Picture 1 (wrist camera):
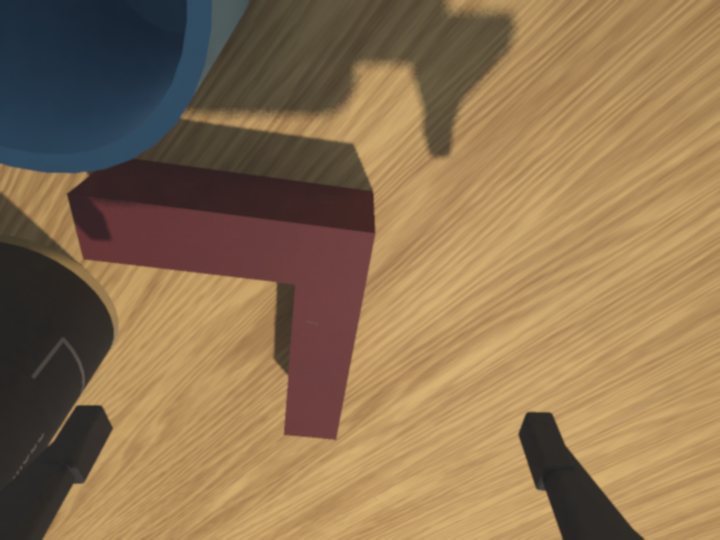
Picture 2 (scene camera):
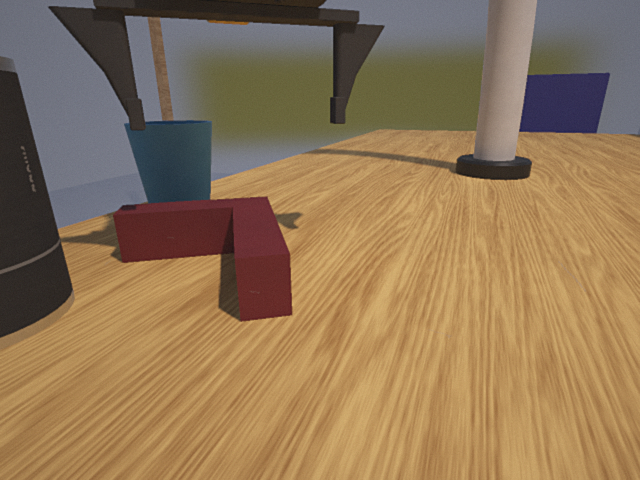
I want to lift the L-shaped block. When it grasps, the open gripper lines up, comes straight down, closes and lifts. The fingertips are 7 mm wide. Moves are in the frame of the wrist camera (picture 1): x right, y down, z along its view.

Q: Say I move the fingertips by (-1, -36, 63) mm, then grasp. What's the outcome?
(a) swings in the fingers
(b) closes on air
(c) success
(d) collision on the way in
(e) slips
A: c

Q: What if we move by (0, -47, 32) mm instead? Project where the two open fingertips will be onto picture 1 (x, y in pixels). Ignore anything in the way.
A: (163, 240) and (486, 246)

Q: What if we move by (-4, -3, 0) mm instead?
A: (92, 403) and (504, 409)

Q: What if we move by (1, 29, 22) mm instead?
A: (153, 487) and (499, 492)

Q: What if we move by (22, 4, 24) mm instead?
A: (224, 404) and (564, 410)

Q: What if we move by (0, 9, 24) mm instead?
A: (152, 421) and (493, 426)

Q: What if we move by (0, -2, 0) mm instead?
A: (109, 408) and (521, 414)
